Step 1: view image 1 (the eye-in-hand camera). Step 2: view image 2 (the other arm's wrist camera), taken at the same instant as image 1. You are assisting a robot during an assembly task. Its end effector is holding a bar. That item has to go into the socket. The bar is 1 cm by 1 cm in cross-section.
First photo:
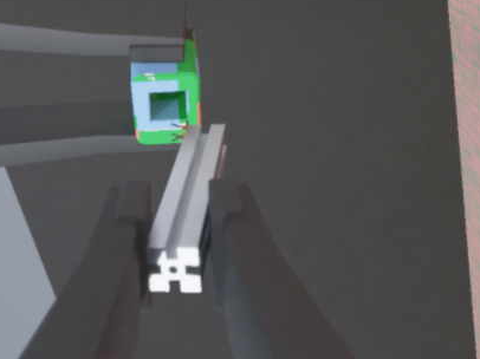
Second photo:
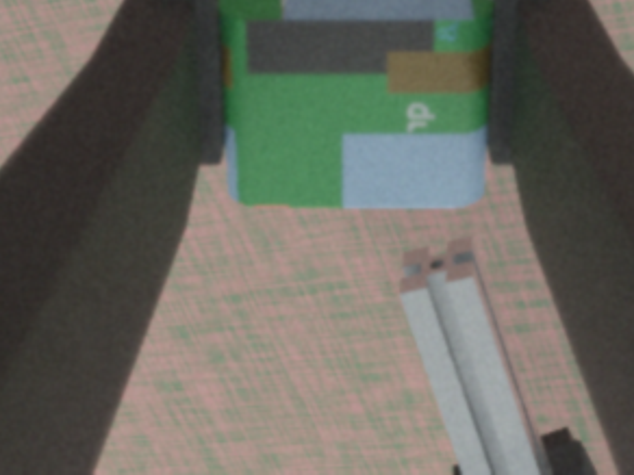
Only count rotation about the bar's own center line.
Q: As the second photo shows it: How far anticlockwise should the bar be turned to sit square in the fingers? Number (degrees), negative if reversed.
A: 3

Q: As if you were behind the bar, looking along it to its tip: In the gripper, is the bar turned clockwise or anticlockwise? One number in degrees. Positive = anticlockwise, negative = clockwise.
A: 3
